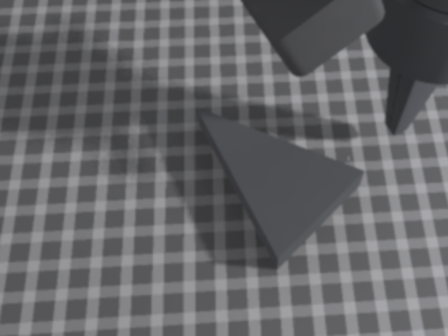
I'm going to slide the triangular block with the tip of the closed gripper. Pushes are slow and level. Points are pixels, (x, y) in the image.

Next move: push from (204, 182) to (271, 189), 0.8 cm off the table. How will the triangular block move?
It slides along with almost no turn.
